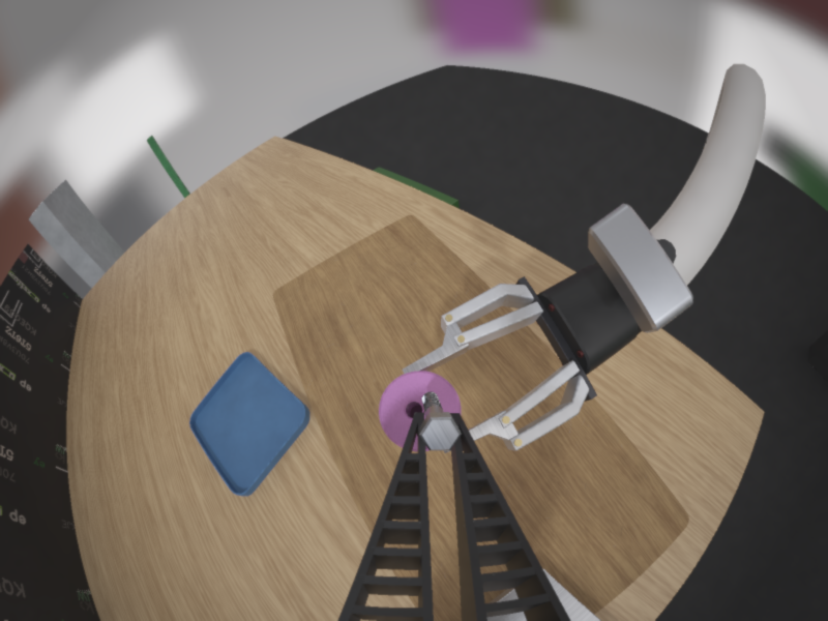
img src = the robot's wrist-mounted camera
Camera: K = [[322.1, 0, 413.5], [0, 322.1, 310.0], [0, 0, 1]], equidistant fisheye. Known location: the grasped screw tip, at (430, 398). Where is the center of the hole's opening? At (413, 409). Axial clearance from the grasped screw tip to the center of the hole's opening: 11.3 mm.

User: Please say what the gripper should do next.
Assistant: Swing the grasped screw's tail end 5° left and 20° toward the top of the picture, pivoting on its leading end. Shift the grasped screw 0.9 cm left and 0.5 cm toward the bottom of the picture. Then push it straight in.
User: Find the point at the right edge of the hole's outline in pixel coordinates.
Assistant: (422, 409)
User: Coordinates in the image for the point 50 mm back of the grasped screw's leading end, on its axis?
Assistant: (440, 434)
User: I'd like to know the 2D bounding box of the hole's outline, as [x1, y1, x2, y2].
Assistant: [405, 401, 422, 418]
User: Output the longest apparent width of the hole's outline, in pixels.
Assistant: 17 px
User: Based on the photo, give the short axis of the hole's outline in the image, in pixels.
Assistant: 17 px
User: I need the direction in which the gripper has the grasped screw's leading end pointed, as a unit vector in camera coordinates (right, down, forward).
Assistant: [-0.02, 0.02, 1.00]
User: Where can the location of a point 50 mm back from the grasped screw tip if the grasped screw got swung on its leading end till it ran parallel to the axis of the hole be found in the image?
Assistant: (426, 385)
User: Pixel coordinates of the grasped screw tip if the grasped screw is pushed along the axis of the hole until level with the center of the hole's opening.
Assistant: (430, 400)
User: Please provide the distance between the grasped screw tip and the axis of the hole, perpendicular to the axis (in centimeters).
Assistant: 1.0 cm
